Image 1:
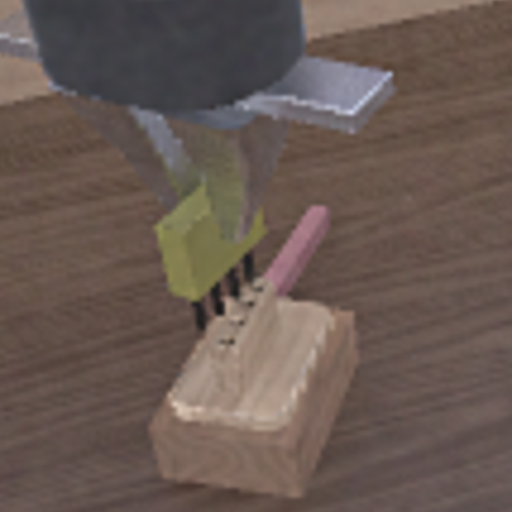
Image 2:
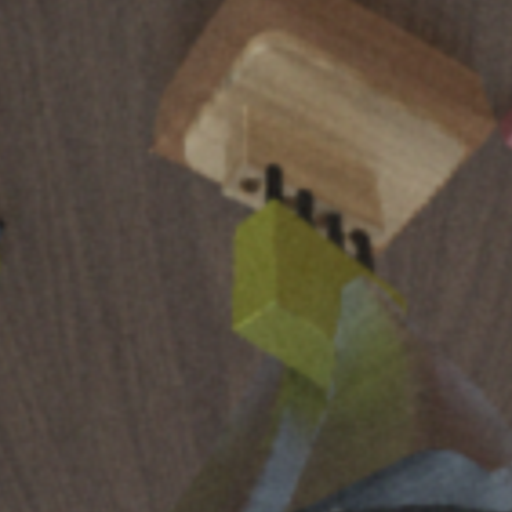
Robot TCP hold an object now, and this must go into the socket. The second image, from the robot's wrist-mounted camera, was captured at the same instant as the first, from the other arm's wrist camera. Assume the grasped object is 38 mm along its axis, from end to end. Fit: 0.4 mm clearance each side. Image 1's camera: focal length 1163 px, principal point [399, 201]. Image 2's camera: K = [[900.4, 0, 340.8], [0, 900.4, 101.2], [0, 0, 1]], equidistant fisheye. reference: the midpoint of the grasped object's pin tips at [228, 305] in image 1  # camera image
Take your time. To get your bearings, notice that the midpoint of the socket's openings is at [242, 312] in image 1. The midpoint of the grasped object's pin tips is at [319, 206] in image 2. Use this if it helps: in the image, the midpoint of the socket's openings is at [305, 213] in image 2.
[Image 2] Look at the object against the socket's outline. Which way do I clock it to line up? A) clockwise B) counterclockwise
B

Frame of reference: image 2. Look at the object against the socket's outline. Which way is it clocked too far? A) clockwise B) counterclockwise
A

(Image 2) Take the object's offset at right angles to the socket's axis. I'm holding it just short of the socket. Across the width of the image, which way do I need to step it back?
To the left.

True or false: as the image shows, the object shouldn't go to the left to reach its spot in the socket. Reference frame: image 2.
False

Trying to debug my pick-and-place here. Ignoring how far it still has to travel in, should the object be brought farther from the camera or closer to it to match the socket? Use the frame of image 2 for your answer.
Farther

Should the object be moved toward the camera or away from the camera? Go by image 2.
away from the camera
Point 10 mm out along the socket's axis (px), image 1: [237, 285]
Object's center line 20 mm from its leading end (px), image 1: [217, 249]
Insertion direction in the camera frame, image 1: [0.07, 0.82, 0.56]
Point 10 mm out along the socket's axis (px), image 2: [307, 249]
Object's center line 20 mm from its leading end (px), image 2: [325, 283]
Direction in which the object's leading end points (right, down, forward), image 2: [-0.06, -0.56, 0.83]
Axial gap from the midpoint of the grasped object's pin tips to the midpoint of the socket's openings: 2.1 mm
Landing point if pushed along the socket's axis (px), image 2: [318, 199]
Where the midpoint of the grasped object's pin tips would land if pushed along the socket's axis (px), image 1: [229, 310]

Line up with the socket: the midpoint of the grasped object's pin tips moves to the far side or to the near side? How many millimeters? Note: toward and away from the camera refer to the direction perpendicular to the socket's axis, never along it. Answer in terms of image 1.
2.1 mm to the near side

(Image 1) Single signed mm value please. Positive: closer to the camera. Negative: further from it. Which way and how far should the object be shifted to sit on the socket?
2.1
